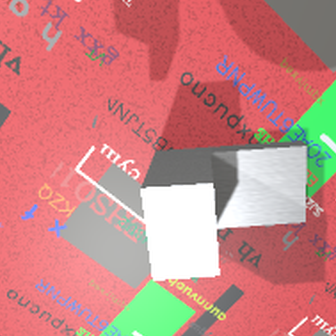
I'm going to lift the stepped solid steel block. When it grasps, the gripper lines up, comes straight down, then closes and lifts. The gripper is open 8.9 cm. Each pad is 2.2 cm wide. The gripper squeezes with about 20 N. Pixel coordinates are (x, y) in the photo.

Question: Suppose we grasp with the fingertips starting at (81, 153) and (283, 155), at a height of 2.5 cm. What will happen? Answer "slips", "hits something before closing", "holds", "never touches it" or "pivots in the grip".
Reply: holds
